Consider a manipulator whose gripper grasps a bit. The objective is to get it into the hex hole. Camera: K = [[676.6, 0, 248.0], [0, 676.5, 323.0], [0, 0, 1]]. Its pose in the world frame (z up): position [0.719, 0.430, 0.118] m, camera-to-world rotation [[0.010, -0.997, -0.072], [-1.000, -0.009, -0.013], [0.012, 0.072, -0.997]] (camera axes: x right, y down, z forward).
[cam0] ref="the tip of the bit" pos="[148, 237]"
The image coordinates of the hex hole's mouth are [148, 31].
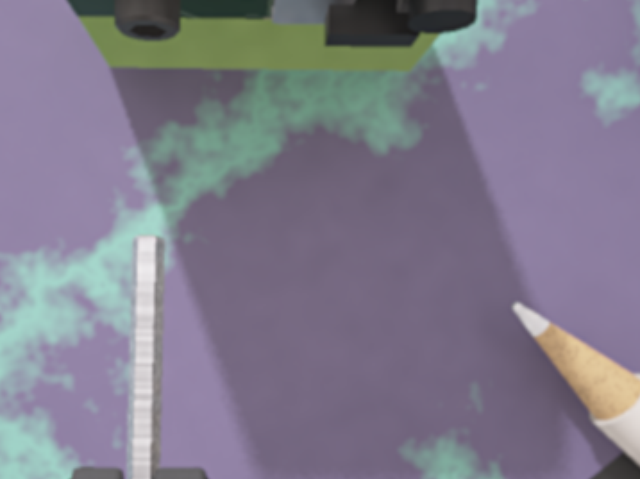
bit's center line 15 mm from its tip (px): [145, 372]
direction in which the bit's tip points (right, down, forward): [0.02, -1.00, 0.05]
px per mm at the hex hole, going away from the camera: 3.3
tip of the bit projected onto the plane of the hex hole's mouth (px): [148, 32]
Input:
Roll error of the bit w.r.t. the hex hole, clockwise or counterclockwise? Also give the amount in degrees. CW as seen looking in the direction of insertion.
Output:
0°
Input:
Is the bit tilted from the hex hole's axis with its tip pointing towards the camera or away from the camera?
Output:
away
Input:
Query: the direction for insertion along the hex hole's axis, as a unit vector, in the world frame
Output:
[1.00, 0.00, 0.00]
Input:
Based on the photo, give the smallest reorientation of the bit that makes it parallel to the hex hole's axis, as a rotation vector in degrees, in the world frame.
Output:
[0, -7, 0]
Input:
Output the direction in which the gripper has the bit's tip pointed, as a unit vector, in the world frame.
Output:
[0.99, -0.01, -0.12]
